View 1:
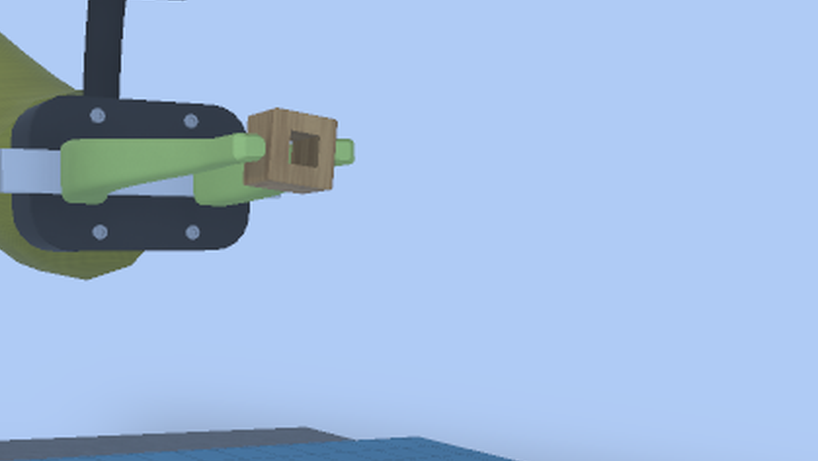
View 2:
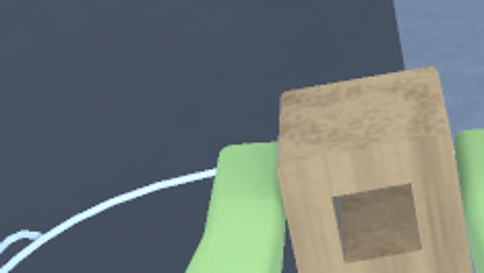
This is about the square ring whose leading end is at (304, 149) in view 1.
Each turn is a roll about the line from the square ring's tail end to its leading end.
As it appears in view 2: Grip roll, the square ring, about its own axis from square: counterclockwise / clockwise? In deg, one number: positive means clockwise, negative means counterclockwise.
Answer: -7

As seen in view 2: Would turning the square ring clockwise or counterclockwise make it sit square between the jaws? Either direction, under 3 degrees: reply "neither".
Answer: clockwise

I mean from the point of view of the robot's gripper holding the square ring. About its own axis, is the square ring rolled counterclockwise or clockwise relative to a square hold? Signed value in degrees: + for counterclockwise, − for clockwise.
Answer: 7
